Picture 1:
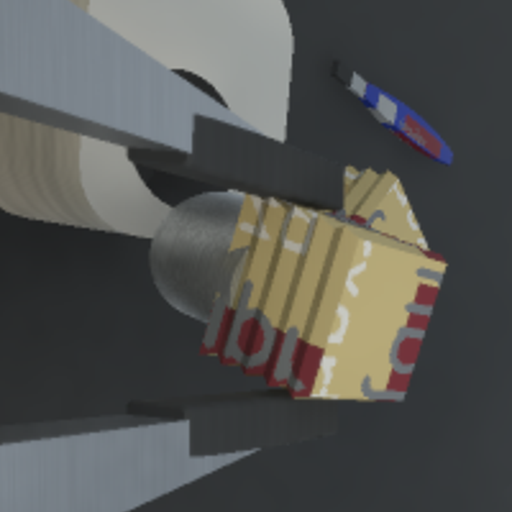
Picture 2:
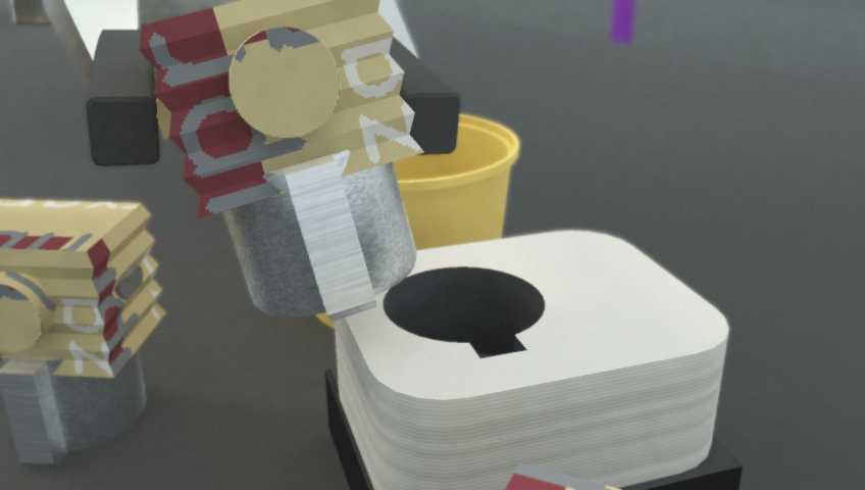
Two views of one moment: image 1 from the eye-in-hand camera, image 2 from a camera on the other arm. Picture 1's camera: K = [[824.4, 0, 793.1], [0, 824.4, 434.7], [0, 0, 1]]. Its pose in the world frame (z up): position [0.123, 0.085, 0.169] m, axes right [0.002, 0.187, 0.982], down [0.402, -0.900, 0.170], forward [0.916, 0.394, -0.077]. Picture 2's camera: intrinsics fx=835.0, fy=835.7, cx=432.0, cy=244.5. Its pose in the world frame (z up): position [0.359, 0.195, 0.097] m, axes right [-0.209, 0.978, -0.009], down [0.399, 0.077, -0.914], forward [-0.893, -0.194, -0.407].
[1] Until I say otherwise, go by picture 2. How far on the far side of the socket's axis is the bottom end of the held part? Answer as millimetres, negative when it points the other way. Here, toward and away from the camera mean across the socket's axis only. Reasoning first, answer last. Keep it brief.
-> Picture 2: leading end at [337, 281], socket at [463, 301]
Picture 1: leading end at [214, 254], socket at [187, 142]
Let g be the gap along the axis, d the offset away from picture 2's camera, and s the offset to the right in picture 2
s ≈ -19.2 mm
In picture 2 it looks 2.7 mm out along the axis: 0.88 g + 0.47 d + 0.04 s = 2.7
In picture 1 it looks 3.7 mm out along the axis: 0.75 g - 0.62 d + 0.25 s = 3.7
Solving: g = 6.8 mm, d = -5.4 mm
Answer: -5.4
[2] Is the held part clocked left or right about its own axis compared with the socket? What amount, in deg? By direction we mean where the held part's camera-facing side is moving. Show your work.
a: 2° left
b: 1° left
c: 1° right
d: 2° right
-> Across its leading end, its midline runs from [259, 306] to [412, 258]
Matched to the socket, that would run from [259, 307] to [411, 257]
So it's rolled about 2° left
Answer: a
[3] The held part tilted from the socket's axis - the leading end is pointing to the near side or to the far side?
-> near side
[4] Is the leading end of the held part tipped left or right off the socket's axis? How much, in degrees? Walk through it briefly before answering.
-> Leading end at [337, 281]
30 mm back along its center line: [277, 81]
If it were straight, that would be at [324, 79]
The difference has a component of 50.5 px left
At about 7.44 px/mm, that's 50.5 / 7.44 = 6.8 mm
Its tail end leans asin(6.8 / 30) = 13° that way, so its leading end points right
Answer: 13° right
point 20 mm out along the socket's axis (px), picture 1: [286, 157]
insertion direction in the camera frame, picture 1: [-0.98, -0.17, 0.08]
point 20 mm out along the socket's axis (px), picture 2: [464, 181]
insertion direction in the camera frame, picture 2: [0.01, 0.91, 0.41]
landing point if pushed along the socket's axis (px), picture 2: [339, 322]
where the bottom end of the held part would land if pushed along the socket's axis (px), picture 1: [181, 249]
